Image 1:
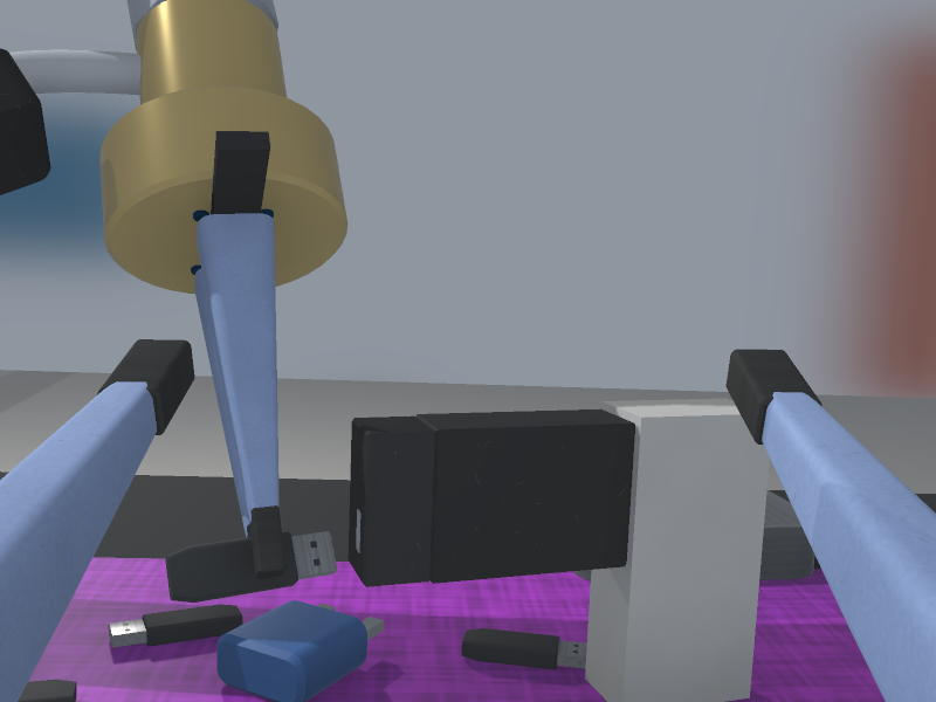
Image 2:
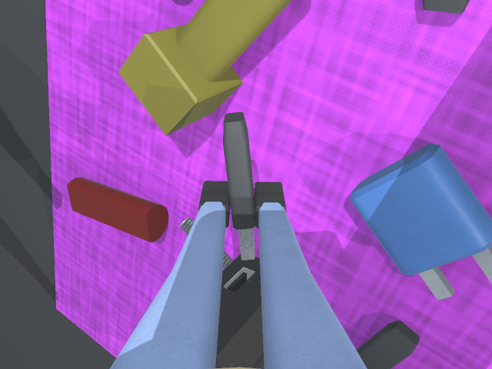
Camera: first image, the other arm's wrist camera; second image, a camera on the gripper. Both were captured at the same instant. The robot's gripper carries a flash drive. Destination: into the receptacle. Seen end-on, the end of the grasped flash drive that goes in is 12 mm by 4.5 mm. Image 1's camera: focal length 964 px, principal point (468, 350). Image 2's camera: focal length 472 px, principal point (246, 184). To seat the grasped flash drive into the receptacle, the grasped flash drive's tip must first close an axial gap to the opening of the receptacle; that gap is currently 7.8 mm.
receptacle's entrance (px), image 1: (358, 530)
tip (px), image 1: (332, 552)
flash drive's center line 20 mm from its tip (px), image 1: (264, 562)
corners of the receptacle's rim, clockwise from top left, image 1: (357, 507), (360, 512), (359, 553), (356, 548)
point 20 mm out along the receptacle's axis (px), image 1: (290, 535)
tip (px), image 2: (248, 251)
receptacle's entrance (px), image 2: (239, 279)
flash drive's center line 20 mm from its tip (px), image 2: (242, 197)
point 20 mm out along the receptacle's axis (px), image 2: (238, 229)
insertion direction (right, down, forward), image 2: [0.01, 0.88, 0.47]
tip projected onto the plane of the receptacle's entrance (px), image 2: (248, 269)
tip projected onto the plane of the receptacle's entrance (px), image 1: (358, 550)

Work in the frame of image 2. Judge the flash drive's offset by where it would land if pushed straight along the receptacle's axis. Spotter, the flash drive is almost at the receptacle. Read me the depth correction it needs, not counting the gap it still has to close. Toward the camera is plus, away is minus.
+5.1 mm

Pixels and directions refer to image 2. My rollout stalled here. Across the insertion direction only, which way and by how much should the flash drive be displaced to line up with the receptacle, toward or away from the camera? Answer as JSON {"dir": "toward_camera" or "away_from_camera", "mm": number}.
{"dir": "toward_camera", "mm": 5.1}

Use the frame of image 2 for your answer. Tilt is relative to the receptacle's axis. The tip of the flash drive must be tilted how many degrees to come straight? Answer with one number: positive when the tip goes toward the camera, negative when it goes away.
-5.7°

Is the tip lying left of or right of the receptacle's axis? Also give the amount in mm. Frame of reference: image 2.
3.2 mm right

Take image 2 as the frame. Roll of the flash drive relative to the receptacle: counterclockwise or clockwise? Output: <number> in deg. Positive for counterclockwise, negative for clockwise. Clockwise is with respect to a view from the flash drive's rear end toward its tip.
32.6

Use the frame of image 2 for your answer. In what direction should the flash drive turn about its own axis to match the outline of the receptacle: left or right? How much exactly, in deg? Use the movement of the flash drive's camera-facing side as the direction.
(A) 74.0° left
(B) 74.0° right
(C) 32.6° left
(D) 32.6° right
C

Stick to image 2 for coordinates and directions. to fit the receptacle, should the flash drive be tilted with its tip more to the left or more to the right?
left

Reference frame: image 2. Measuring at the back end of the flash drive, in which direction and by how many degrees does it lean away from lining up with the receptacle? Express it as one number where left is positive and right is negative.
+4.6°
